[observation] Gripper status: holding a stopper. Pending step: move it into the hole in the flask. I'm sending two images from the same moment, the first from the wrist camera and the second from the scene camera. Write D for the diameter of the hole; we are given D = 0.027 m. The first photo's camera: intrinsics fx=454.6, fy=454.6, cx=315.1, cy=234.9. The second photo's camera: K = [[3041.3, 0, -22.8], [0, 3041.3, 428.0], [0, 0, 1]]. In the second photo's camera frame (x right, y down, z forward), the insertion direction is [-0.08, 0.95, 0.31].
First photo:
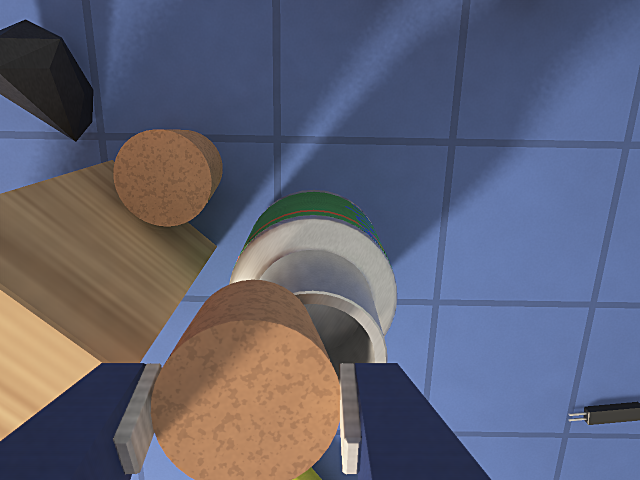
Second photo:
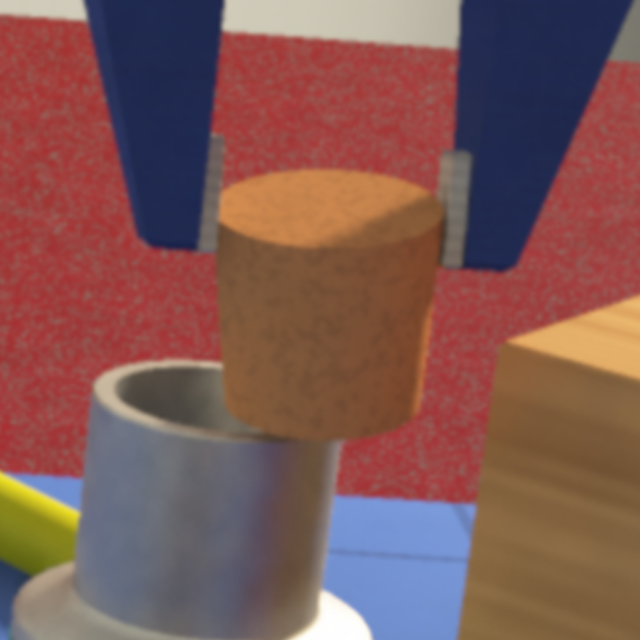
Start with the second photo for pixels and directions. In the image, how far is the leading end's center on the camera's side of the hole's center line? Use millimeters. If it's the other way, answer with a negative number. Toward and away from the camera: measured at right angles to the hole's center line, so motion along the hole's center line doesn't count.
5.1

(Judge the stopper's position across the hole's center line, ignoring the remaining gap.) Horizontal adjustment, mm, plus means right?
-13.0 mm

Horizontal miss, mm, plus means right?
13.0 mm

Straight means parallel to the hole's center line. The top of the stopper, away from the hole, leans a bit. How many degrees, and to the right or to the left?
5° to the left

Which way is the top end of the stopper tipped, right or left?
It's tipped left.

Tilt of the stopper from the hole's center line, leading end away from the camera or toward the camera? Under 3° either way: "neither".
Away

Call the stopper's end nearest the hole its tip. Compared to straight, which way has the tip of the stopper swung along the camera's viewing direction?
Away from the camera
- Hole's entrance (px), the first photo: (312, 361)
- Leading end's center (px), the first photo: (253, 337)
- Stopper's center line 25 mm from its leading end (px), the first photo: (248, 406)
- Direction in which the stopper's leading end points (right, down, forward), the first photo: [-0.11, -0.20, 0.98]
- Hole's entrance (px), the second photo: (217, 398)
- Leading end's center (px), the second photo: (321, 400)
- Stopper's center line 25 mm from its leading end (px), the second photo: (327, 213)
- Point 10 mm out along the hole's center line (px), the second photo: (226, 323)
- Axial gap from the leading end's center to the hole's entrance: 2.9 mm
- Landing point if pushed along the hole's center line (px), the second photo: (318, 422)
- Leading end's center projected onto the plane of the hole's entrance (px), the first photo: (255, 330)
